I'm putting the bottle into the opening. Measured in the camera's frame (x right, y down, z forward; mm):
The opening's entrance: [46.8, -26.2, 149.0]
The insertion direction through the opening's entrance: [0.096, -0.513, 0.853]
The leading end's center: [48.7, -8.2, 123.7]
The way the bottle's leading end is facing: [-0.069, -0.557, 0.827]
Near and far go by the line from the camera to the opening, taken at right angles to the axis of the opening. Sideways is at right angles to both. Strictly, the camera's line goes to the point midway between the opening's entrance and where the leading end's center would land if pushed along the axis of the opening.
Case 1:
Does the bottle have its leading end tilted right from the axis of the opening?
no
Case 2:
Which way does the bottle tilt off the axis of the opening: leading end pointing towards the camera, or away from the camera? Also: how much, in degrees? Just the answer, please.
towards, 8 degrees
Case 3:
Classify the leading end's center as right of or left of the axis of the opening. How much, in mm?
right, 2.9 mm
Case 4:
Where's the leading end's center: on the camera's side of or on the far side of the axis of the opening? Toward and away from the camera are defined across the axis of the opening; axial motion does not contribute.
far side
